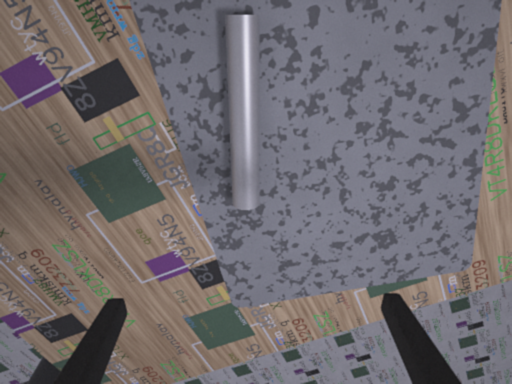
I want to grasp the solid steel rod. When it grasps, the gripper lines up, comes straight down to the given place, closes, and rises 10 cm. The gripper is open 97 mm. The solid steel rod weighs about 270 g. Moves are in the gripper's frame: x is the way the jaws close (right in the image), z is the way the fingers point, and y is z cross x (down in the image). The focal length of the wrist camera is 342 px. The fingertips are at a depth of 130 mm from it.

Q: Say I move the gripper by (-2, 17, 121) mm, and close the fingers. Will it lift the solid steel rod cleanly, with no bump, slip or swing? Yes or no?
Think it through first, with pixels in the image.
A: Open fingertips: (182, 192) and (318, 190)
Their height above the table: 6 mm
Way in: clear.
The fingers overlap it by 13 mm from their tips.
Width at the pads: 19 mm
Once gripped, the pads press on it head-on.
Weight: about 270 g
Center of mass: (244, 121), 52 mm horizontally from the middle of where it's gripped
The pads can hold that.
Answer: Yes
